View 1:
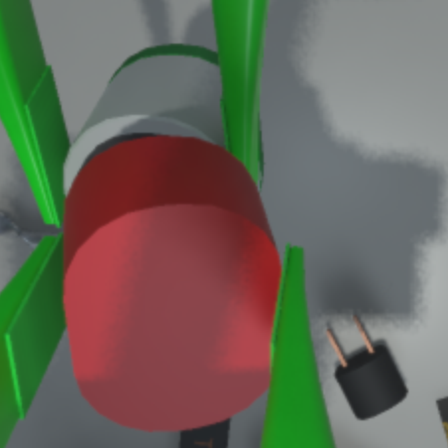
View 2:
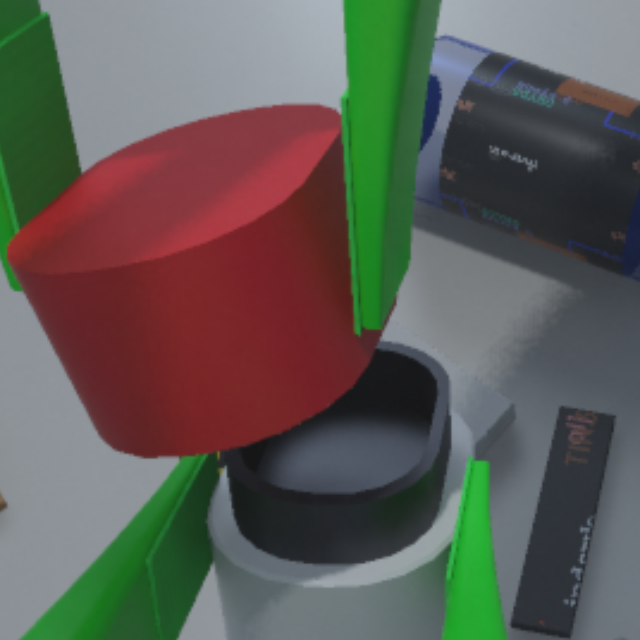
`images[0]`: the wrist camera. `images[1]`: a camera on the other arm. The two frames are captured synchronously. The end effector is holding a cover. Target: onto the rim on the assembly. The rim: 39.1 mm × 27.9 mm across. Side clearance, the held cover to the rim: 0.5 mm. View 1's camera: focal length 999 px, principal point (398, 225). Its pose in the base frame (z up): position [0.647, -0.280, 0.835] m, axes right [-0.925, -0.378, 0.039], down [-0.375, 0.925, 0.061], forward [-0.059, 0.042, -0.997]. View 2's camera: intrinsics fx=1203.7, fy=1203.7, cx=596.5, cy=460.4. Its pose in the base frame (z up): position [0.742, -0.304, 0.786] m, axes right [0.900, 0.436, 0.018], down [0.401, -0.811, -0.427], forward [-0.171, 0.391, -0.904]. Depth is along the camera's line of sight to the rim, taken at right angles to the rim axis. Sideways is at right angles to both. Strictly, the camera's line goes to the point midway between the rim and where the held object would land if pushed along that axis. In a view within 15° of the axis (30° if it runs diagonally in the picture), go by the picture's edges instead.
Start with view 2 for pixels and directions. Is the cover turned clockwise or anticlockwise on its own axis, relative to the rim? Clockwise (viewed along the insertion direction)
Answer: Clockwise

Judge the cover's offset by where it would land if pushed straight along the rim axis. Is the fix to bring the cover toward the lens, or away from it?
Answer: Away from the lens, 6 mm.

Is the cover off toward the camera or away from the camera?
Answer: toward the camera

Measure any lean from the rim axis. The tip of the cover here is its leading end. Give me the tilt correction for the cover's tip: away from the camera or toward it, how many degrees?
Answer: Away from the camera, 6°

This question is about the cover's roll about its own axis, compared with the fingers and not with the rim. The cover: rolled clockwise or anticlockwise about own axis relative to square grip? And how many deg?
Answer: 0°

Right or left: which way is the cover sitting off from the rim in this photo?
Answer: left
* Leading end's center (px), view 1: (166, 247)
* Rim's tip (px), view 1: (145, 245)
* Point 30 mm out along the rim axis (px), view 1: (108, 340)
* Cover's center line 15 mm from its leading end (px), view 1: (174, 296)
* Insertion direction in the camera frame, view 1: [-0.01, -0.51, 0.86]
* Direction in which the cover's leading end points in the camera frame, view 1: [-0.27, -0.52, 0.81]
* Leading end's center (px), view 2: (255, 352)
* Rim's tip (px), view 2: (342, 414)
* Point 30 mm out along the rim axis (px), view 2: (328, 213)
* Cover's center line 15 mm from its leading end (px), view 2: (210, 242)
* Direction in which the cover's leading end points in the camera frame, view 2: [0.19, 0.80, 0.56]
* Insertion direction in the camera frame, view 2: [-0.07, 0.79, 0.61]
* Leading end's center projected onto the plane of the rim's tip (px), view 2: (267, 448)
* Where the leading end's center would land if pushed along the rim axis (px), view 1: (181, 206)

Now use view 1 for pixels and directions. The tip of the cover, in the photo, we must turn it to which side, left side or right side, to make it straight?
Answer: right

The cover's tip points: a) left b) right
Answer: a

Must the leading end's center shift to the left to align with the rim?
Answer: Yes

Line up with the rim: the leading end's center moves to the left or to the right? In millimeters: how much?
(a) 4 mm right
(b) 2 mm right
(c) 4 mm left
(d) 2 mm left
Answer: c
